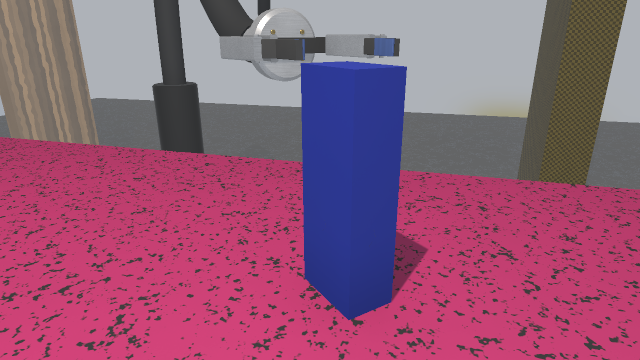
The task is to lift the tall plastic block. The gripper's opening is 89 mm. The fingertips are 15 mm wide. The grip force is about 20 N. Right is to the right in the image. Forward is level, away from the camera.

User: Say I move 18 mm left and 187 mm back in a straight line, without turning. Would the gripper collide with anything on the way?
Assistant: No
